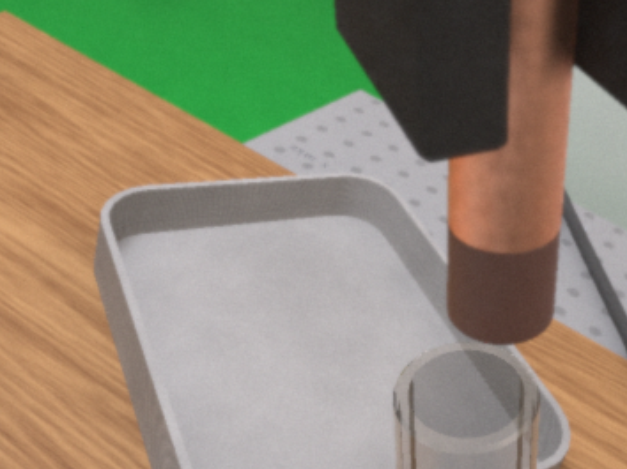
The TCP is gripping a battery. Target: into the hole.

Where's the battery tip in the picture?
(500, 310)

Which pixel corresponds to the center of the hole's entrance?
(466, 391)

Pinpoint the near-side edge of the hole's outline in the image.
(464, 438)

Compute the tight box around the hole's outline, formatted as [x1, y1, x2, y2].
[408, 350, 524, 437]

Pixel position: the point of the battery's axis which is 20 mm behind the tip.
(508, 131)

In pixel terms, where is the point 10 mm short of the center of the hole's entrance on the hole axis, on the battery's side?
(466, 315)

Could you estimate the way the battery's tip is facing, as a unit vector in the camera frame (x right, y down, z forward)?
[-0.02, 0.90, 0.43]

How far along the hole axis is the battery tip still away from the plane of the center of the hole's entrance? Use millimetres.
11 mm

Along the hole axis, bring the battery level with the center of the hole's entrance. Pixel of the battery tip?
(498, 391)

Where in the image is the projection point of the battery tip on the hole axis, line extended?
(466, 310)

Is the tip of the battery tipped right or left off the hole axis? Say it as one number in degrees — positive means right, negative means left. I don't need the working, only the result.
-1

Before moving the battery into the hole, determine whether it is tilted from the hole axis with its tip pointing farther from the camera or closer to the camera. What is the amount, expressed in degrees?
0 deg

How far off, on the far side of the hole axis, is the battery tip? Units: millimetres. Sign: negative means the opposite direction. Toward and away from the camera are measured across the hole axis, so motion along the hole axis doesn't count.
0
